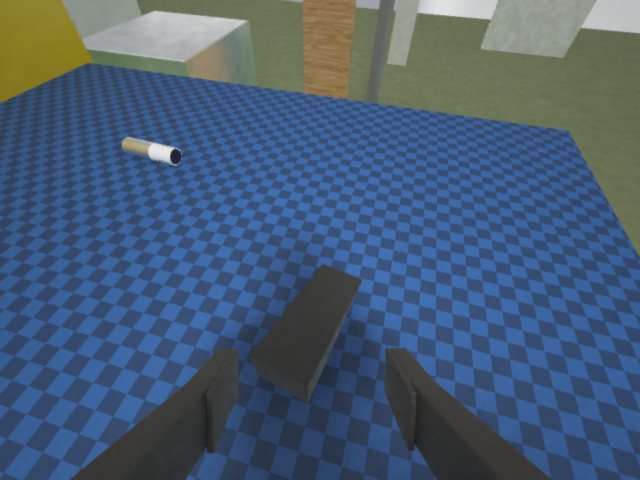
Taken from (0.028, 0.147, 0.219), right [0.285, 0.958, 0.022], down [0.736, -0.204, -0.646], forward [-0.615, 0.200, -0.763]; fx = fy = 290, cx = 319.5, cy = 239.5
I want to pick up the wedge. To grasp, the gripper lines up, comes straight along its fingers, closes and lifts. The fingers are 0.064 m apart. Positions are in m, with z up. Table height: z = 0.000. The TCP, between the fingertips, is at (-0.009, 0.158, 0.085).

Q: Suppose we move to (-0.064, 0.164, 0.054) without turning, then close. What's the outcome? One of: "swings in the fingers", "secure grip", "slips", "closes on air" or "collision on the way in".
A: closes on air

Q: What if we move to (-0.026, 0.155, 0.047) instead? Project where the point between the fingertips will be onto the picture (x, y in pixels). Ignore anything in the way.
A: (299, 360)

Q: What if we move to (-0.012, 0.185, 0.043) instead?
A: (355, 373)

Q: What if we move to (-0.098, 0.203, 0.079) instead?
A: (340, 219)

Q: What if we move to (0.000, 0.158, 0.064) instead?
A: (317, 403)

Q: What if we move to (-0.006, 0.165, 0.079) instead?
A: (330, 376)

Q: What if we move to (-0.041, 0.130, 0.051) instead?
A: (250, 345)

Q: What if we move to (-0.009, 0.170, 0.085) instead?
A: (339, 362)

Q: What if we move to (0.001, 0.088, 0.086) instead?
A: (137, 451)
